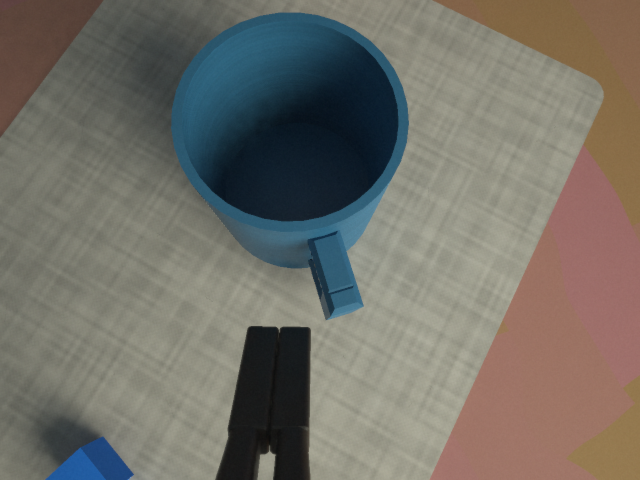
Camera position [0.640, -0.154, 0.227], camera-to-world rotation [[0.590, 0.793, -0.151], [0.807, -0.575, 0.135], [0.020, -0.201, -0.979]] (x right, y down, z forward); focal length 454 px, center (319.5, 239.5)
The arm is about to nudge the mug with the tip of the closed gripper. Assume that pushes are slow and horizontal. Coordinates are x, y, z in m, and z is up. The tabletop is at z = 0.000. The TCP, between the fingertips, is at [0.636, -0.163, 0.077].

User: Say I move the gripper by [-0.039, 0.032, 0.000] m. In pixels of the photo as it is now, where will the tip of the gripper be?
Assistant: [292, 190]

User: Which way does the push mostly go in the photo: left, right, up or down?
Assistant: up

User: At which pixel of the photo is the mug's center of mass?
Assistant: [299, 179]

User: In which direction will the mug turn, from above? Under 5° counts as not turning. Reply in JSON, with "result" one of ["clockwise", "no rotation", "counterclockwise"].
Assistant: {"result": "no rotation"}

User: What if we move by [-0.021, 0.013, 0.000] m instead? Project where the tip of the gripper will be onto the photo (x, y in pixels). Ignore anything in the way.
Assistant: [276, 262]

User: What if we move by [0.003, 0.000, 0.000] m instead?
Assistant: [285, 345]

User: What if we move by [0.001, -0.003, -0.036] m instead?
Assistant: [280, 343]

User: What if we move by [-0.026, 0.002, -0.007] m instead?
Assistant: [242, 272]

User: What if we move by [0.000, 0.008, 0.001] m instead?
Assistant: [299, 323]

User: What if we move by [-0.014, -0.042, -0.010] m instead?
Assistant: [154, 379]
